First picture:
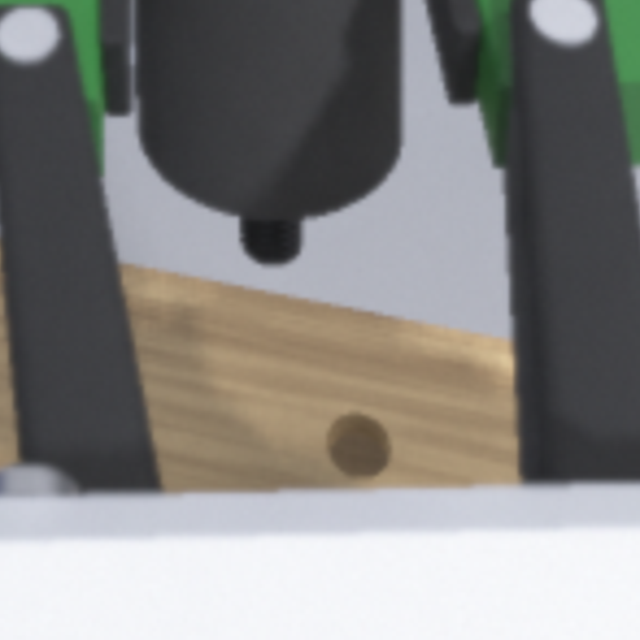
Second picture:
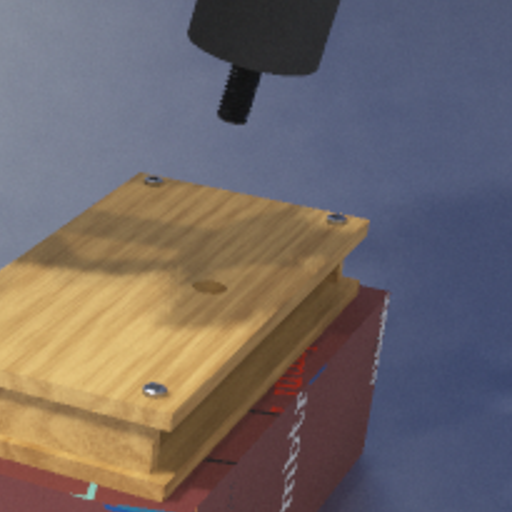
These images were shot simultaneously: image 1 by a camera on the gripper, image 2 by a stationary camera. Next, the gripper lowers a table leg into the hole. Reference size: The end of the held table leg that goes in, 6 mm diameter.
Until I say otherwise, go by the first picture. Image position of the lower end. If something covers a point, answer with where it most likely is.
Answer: (271, 244)
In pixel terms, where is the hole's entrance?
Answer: (358, 445)
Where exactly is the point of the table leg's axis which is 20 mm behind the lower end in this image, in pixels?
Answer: (267, 59)
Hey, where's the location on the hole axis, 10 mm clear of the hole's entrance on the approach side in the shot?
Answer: (359, 379)
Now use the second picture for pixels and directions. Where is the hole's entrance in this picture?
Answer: (209, 287)
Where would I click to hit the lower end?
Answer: (231, 118)
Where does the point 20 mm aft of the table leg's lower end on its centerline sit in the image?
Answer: (263, 14)
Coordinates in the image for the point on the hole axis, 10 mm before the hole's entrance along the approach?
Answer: (215, 237)
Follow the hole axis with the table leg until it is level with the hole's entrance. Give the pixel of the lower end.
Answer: (213, 270)
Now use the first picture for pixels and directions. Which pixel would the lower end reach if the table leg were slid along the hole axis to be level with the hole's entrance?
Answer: (274, 451)
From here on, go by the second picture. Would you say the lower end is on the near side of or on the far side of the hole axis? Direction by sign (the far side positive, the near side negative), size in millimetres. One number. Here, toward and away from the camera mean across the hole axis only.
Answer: 9
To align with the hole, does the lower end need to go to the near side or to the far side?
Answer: Near side
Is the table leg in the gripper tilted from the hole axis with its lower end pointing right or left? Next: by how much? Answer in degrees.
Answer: Left, 10°
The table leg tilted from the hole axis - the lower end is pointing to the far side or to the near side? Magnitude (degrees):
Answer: Far side, 1°
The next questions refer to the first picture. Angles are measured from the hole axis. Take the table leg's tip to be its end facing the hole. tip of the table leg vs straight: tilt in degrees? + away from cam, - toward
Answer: -10°
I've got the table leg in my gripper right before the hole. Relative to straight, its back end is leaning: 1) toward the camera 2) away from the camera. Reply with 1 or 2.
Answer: 2
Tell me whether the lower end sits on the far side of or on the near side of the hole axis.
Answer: Near side
